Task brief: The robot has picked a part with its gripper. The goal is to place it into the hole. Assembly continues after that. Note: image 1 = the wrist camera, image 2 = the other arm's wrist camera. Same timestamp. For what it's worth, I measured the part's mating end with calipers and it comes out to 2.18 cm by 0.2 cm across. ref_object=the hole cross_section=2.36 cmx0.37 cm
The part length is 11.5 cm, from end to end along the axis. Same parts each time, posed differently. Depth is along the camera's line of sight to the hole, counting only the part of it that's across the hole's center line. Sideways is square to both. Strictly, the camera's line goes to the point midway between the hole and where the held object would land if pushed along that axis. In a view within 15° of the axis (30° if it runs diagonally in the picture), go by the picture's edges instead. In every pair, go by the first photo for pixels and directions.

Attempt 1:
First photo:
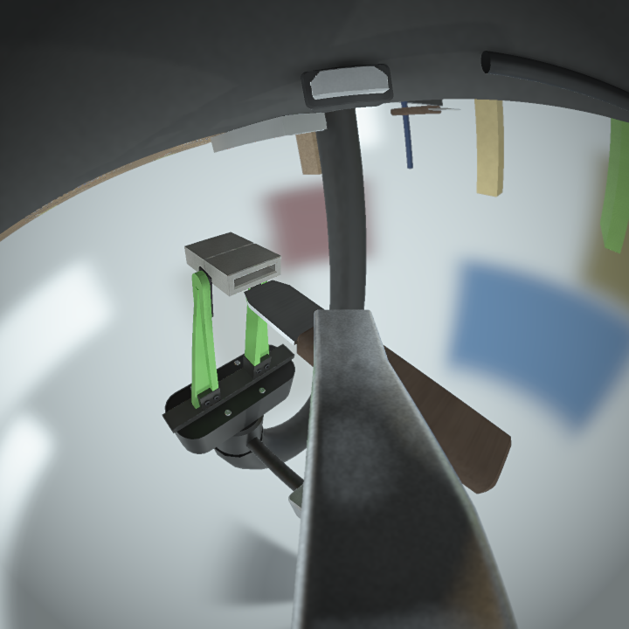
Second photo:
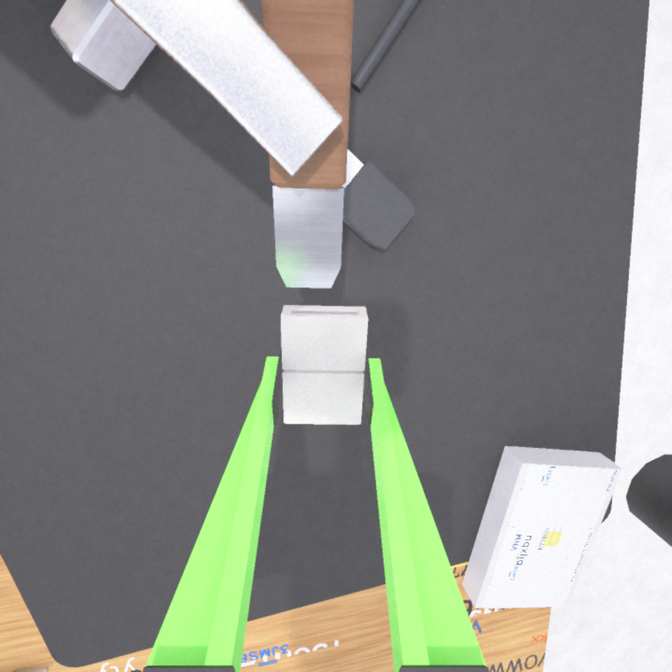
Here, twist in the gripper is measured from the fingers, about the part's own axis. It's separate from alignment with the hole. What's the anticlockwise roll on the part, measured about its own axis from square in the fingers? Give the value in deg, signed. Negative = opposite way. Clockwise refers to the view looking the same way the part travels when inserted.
0
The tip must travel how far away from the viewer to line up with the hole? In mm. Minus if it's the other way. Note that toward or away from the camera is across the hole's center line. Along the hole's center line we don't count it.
4.3
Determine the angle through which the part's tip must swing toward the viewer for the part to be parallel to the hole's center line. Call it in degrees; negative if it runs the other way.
-4
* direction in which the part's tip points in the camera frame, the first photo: [-0.71, -0.52, 0.47]

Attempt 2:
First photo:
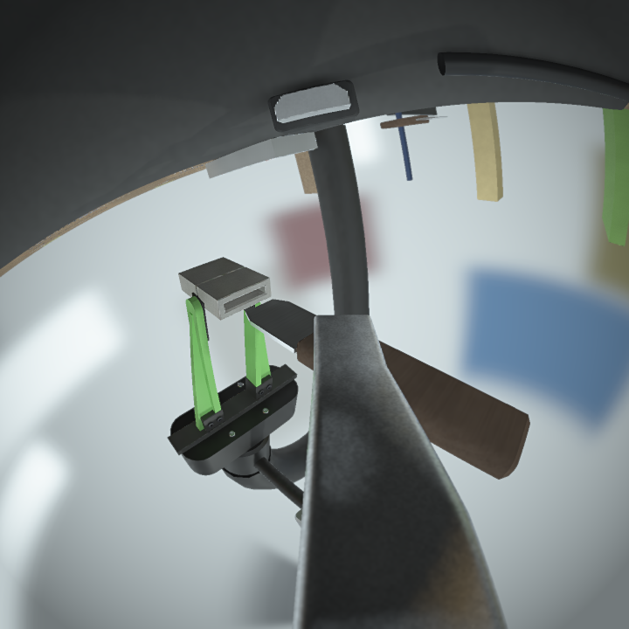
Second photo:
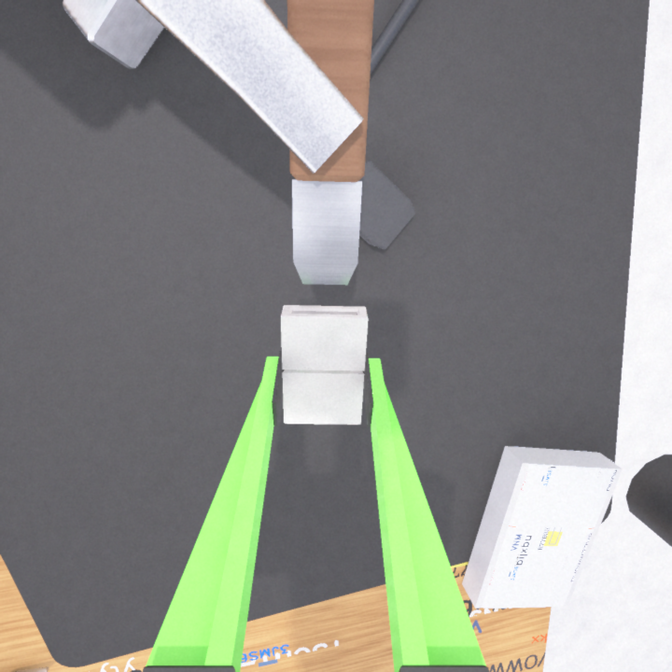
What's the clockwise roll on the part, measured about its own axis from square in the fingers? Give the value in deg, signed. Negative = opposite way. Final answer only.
0
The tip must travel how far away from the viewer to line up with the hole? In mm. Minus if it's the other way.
0.0
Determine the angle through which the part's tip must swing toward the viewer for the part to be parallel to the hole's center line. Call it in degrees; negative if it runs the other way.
0
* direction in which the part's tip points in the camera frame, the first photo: [-0.73, -0.37, 0.58]

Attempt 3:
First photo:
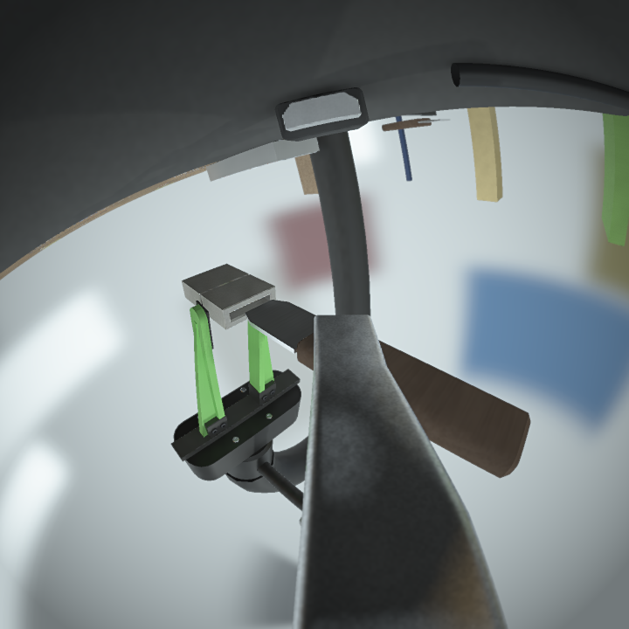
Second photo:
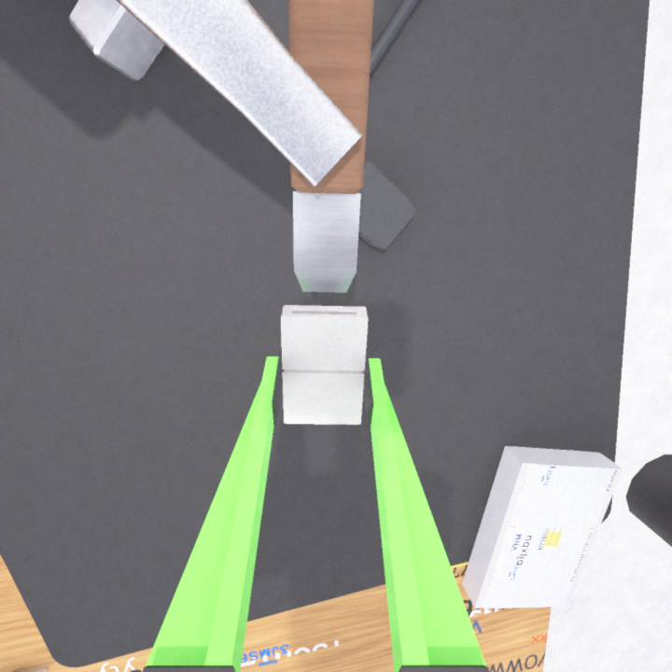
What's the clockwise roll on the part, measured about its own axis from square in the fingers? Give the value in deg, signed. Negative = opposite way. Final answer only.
0
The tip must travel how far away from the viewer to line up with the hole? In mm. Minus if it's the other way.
2.3
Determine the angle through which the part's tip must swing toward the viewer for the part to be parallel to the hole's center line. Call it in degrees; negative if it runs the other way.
0
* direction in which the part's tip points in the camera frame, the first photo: [-0.73, -0.36, 0.58]

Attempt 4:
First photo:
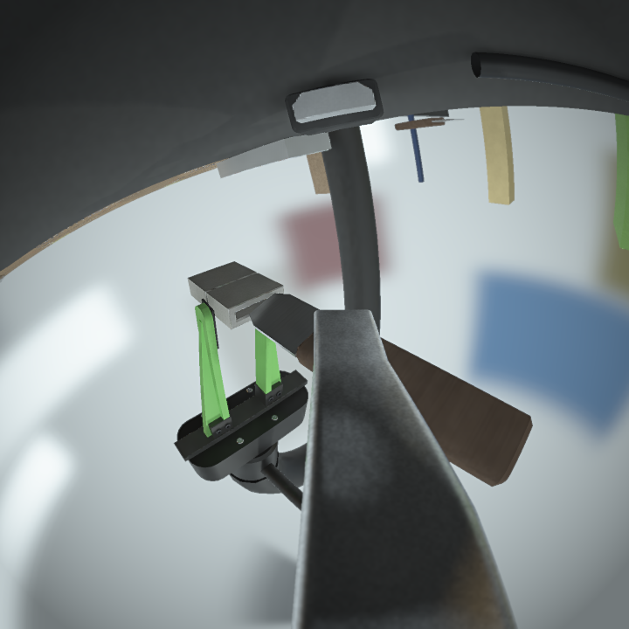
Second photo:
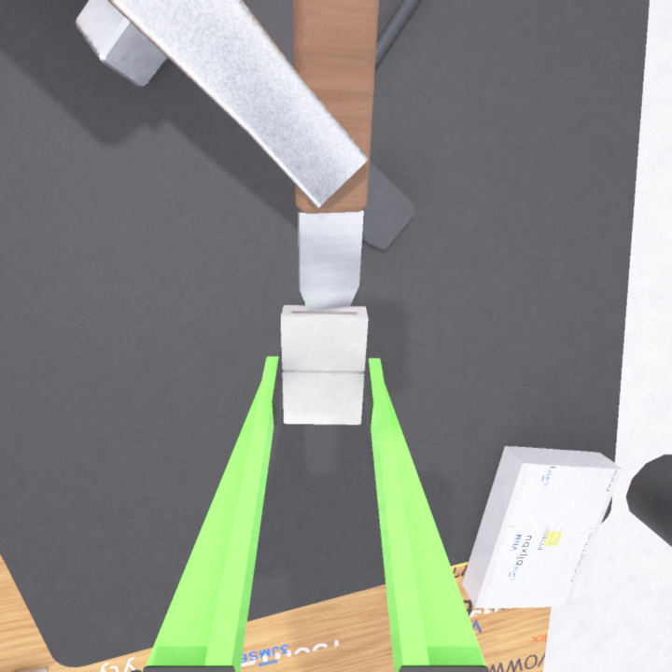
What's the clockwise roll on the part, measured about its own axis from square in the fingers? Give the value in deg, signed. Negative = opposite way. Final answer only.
-18
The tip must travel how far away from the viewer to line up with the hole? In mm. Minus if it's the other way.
-0.3
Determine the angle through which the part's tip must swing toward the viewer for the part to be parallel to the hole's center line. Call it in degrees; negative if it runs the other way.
0
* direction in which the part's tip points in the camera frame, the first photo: [-0.70, -0.38, 0.60]
